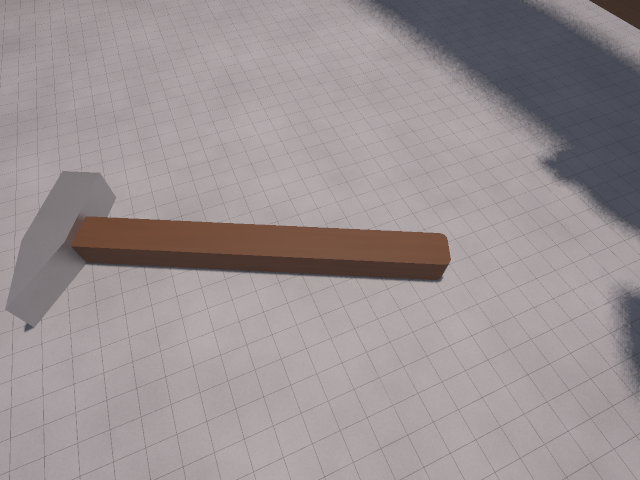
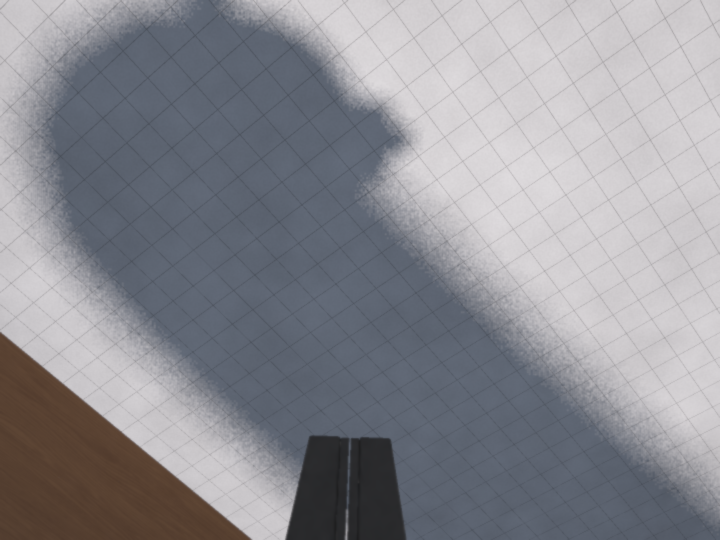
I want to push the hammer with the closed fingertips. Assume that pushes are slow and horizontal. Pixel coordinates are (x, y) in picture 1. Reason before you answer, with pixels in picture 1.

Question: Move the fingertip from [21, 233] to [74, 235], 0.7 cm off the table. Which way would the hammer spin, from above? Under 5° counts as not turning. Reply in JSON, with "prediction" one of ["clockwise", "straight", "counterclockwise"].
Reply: Center of mass: [92, 233]
The line of the push goes through the center of mass.
That leaves almost no lever to turn it.
Answer: {"prediction": "straight"}
